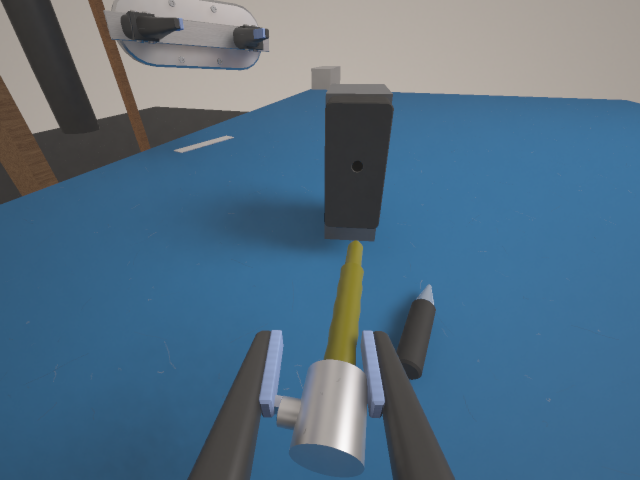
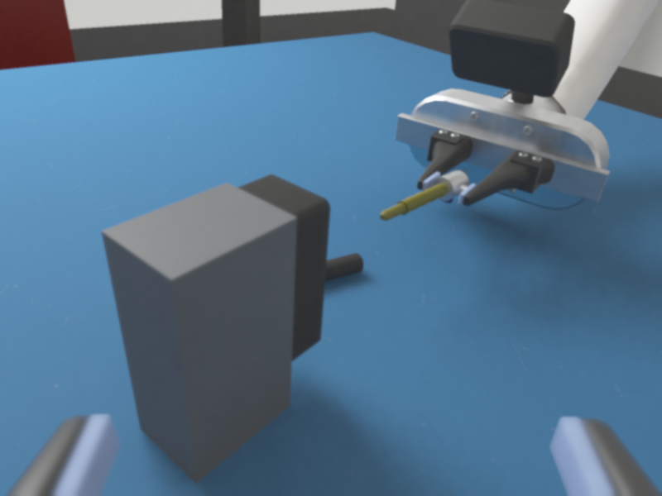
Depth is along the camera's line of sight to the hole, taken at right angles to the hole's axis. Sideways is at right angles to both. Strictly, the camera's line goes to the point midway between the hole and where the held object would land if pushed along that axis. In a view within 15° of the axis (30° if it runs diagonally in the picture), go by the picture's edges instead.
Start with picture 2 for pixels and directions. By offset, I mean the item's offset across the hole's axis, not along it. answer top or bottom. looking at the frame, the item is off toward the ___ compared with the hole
bottom
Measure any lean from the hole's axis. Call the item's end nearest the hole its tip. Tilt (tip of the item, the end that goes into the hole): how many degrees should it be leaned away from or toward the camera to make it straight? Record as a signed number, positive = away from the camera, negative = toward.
-3°
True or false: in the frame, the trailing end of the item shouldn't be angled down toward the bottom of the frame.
True
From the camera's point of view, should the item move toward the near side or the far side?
Toward the near side.
